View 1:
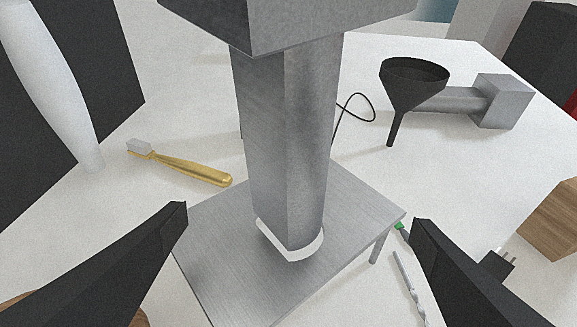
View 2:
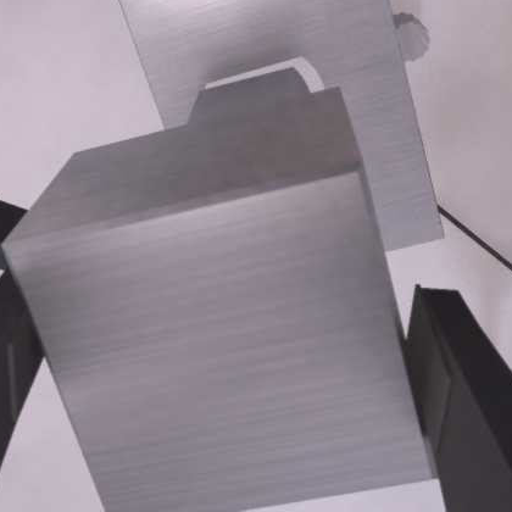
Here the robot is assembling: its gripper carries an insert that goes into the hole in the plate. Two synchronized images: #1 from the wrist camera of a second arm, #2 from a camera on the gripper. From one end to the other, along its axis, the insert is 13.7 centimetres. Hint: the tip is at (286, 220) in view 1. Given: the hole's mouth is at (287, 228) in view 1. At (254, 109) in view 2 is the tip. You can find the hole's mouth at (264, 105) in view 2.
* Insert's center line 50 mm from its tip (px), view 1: (284, 141)
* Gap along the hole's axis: 11 mm
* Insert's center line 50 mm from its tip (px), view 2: (248, 162)
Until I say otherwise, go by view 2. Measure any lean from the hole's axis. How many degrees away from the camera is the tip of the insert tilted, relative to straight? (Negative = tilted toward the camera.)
4°
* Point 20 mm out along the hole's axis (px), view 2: (264, 127)
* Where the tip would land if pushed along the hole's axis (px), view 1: (285, 233)
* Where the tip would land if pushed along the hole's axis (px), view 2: (254, 98)
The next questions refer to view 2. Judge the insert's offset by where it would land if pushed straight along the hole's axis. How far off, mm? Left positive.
3 mm
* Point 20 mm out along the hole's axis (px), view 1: (289, 202)
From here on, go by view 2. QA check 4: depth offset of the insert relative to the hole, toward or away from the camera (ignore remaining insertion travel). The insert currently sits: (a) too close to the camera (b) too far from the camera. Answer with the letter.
a
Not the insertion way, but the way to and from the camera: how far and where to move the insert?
2 mm farther from the camera
